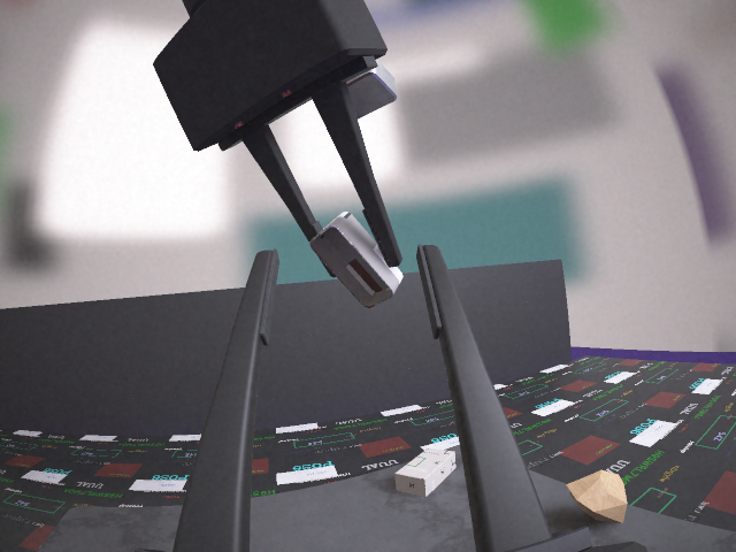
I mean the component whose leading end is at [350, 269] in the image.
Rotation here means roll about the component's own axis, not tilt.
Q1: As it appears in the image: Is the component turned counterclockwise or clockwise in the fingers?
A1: Counterclockwise
